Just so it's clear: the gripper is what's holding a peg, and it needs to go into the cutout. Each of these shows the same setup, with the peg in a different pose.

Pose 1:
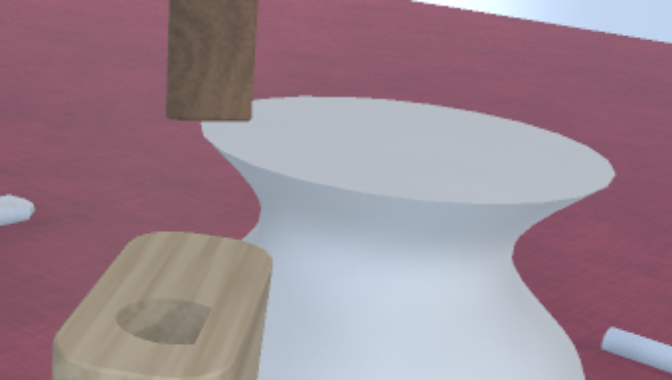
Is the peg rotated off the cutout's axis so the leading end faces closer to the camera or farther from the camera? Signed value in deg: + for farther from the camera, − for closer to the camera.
-11.3
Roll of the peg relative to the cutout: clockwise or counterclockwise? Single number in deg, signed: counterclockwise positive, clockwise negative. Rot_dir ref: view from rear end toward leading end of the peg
+10.5
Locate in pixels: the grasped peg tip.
(218, 120)
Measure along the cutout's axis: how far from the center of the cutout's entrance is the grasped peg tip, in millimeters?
26.4 mm

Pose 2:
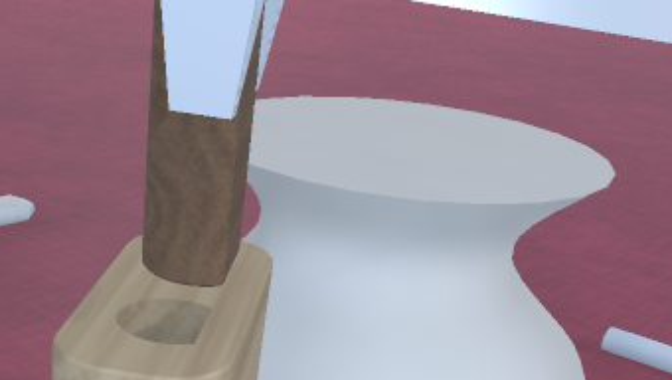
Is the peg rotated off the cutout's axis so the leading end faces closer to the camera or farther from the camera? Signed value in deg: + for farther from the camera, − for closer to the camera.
+1.8
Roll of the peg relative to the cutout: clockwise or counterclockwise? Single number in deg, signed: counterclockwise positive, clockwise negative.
0.0
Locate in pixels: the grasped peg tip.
(199, 264)
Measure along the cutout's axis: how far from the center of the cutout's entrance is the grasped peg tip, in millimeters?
10.1 mm

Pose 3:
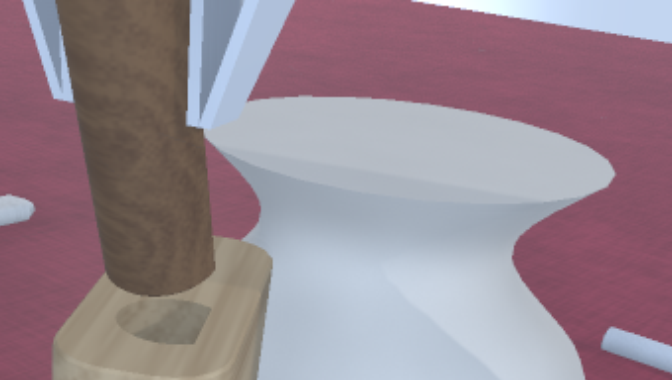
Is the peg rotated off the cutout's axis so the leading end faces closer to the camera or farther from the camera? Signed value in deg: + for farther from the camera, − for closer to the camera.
+16.4
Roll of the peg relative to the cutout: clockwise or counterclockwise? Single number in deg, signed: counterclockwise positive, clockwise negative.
+43.7
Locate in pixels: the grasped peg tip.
(162, 262)
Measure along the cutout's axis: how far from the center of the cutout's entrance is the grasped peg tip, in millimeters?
10.2 mm
